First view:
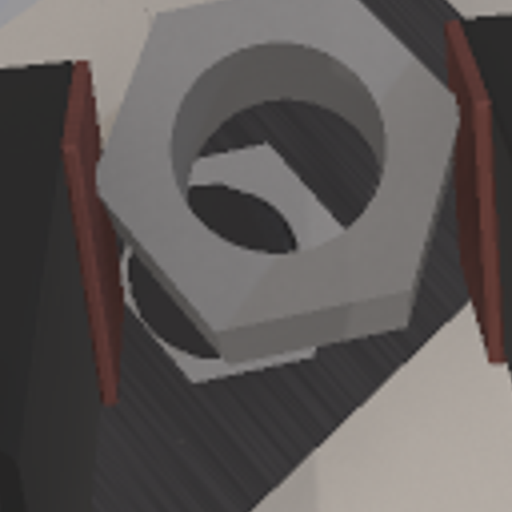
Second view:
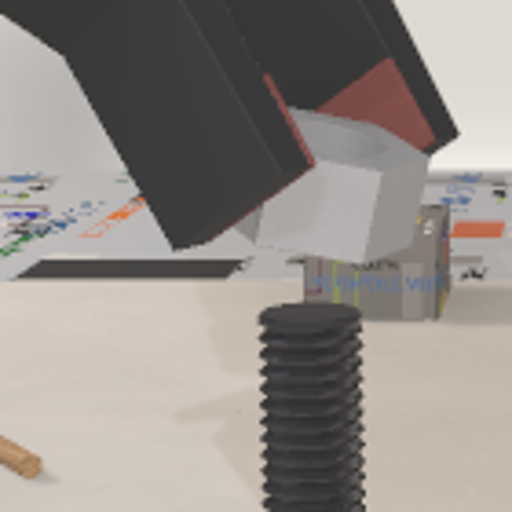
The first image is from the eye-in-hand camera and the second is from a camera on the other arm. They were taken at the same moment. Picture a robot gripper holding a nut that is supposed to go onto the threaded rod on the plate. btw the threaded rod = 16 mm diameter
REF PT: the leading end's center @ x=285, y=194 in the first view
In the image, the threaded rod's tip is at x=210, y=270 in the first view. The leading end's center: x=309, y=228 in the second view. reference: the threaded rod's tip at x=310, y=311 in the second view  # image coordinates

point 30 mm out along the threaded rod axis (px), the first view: x=188, y=279
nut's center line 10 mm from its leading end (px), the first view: x=279, y=158
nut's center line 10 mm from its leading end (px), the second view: x=322, y=161
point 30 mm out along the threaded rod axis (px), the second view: x=305, y=109
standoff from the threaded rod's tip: 14.0 mm
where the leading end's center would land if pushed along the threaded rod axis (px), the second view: x=311, y=324
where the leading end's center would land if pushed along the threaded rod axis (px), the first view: x=286, y=197
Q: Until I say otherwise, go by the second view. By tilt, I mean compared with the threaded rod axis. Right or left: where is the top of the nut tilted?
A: right
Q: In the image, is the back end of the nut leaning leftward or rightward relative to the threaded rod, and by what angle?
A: Rightward, 12°
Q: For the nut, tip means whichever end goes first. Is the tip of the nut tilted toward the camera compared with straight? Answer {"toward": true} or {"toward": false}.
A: {"toward": false}
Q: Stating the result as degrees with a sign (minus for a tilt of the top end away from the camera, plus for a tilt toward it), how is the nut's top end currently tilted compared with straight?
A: +8°
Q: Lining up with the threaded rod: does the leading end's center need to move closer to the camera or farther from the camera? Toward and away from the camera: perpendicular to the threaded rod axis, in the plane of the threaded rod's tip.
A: farther
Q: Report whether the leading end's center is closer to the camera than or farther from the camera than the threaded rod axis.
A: closer
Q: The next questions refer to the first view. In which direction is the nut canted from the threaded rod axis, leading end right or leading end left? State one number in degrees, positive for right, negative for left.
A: 2
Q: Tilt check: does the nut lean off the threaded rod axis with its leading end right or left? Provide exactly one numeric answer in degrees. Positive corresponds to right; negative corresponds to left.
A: 2
